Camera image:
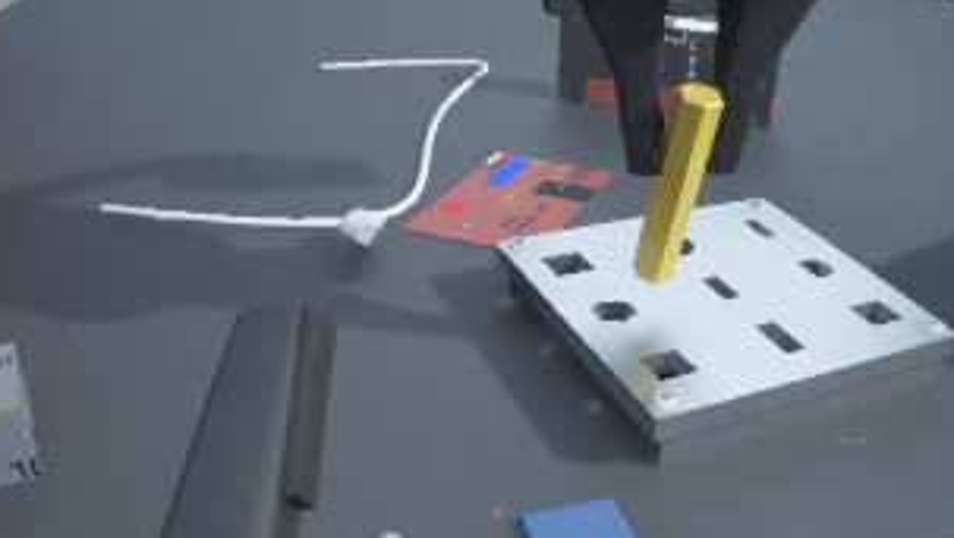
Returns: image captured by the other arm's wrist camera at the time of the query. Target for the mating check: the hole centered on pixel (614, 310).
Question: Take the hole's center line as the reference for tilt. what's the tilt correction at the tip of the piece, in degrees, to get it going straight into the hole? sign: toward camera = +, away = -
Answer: +11.7°

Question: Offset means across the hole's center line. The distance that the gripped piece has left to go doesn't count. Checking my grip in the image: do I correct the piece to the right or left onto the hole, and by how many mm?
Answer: Left, 10.1 mm

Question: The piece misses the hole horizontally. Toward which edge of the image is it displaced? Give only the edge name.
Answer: right

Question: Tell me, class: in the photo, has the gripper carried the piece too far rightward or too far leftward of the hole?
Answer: It has carried it too far rightward.

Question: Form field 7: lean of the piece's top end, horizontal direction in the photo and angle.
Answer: Right, 7.9°

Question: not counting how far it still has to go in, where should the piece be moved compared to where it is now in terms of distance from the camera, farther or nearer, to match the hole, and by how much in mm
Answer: nearer, 5.0 mm

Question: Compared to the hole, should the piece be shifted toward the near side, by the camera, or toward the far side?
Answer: Toward the near side, 5.0 mm.

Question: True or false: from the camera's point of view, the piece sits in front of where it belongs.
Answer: False
